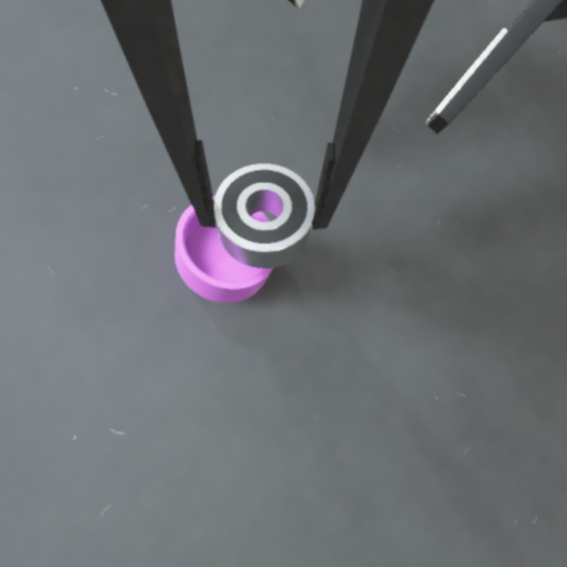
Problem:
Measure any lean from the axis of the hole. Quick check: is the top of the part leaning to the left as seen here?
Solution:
Yes.

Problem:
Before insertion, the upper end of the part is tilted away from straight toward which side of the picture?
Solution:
Left

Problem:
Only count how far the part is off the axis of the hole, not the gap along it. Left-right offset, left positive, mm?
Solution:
-12.0 mm
